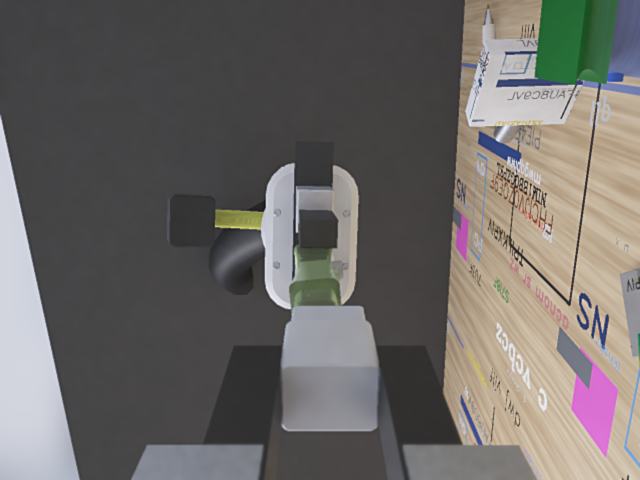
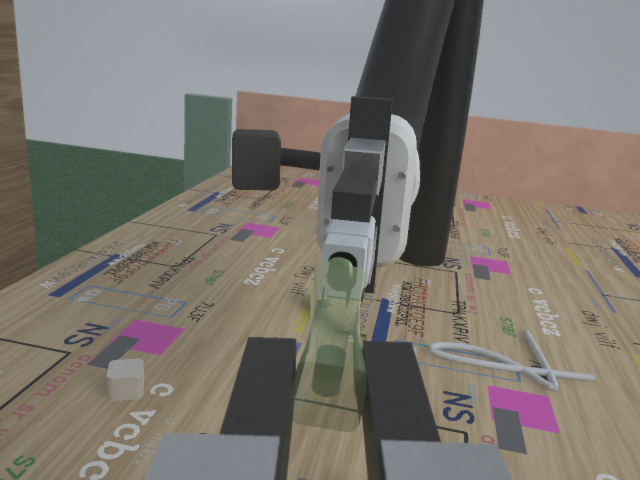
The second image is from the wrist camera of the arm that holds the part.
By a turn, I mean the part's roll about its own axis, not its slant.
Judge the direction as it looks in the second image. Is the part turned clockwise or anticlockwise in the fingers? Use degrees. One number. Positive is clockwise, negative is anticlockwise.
7
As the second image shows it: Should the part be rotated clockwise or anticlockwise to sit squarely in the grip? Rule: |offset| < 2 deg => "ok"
anticlockwise
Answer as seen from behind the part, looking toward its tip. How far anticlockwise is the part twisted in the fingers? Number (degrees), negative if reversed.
-7
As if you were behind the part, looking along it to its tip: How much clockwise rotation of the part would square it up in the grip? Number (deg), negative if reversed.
-7
